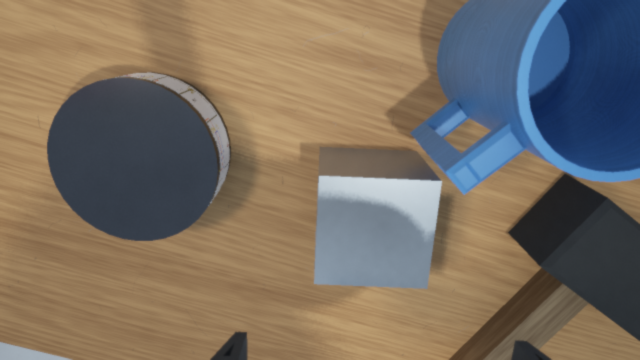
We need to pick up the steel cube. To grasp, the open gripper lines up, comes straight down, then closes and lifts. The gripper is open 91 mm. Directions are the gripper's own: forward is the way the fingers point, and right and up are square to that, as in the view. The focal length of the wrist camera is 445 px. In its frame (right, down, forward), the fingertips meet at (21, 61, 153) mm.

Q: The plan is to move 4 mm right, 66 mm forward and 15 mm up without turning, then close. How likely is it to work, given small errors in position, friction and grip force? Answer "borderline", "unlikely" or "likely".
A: borderline
